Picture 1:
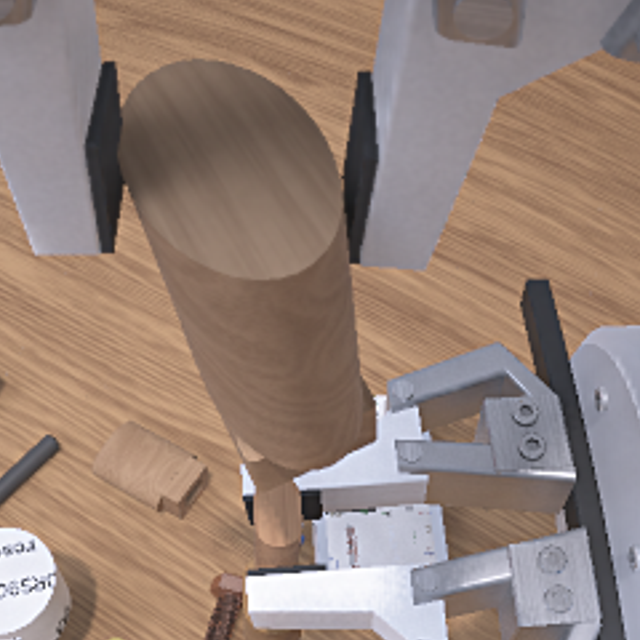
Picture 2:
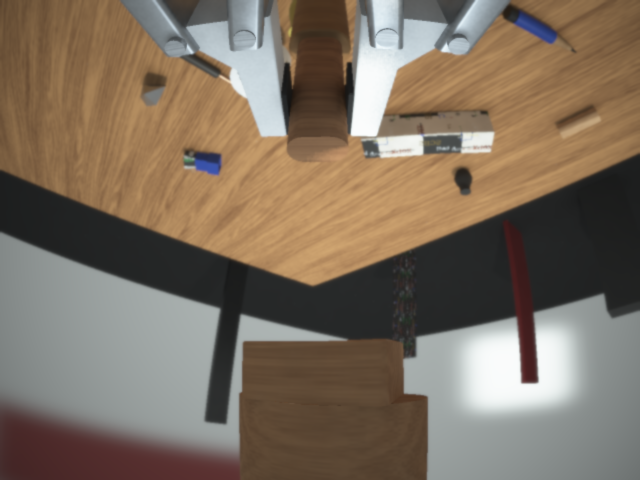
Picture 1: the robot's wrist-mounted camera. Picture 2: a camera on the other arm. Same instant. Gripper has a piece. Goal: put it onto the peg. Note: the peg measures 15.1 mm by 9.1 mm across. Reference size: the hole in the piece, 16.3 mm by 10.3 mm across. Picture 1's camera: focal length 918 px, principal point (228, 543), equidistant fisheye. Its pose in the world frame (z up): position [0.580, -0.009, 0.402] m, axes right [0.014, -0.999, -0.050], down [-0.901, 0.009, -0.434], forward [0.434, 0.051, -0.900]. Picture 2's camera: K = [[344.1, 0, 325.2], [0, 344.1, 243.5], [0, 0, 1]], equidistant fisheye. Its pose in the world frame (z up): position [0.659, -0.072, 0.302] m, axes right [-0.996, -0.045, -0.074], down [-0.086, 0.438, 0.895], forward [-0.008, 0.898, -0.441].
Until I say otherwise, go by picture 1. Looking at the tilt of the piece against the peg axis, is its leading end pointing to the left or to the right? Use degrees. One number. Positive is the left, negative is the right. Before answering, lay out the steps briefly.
Leading end at (284, 399)
50 mm back along its center line: (223, 157)
If it were straight, that would be at (295, 150)
The difference has a component of 71.5 px to the left
At about 9.96 px/mm, that's 71.5 / 9.96 = 7.2 mm
Its tail end leans asin(7.2 / 50) = 8° that way, so its leading end points to the right
So: -8

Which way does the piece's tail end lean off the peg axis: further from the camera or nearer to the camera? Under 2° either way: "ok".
ok

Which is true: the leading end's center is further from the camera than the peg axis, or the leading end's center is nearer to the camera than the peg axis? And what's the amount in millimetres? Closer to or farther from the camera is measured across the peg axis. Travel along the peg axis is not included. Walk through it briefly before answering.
Picture 1: leading end at (284, 399), peg at (278, 510)
Picture 2: leading end at (327, 343), peg at (317, 149)
Let g be the gap along the axis, d the offset away from picture 1's camera, and s the offset to the right in picture 1
s ≈ 0.1 mm
In picture 1 it looks 16.3 mm out along the axis: 0.4 g + 0.92 d = 16.3
In picture 2 it looks 33.5 mm out along the axis: 0.73 g - 0.05 d - 0.68 s = 33.5
Solving: g = 45.8 mm, d = -2.2 mm
So: 2.2 mm nearer

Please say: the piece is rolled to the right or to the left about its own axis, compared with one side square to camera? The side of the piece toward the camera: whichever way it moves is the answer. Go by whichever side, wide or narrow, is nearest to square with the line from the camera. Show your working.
Across its leading end, its midline runs from (225, 425) to (342, 373)
Square to the camera, that would run from (221, 414) to (347, 384)
So it's rolled about 12° to the right
So: Right

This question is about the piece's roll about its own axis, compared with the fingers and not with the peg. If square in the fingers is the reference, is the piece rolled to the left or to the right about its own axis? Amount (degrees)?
25° right

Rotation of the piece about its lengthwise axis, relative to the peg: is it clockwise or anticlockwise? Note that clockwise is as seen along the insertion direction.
Anticlockwise

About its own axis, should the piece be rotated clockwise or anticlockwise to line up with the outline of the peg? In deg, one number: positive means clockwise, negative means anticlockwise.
21
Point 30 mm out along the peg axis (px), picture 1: (281, 436)
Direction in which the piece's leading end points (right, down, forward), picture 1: [0.17, 0.35, 0.92]
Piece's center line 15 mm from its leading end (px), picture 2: (327, 424)
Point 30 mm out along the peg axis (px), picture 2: (315, 263)
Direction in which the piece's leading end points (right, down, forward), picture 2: [0.00, -0.95, 0.32]
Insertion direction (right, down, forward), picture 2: [0.00, -0.89, 0.46]
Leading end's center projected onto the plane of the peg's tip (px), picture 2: (327, 150)
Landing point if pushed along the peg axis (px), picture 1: (278, 521)
